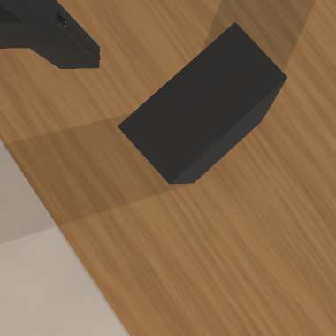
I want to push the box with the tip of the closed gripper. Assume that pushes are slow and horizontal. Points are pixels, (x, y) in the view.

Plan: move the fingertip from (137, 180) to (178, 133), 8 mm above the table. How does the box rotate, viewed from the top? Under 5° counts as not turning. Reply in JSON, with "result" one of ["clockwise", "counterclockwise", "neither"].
{"result": "clockwise"}
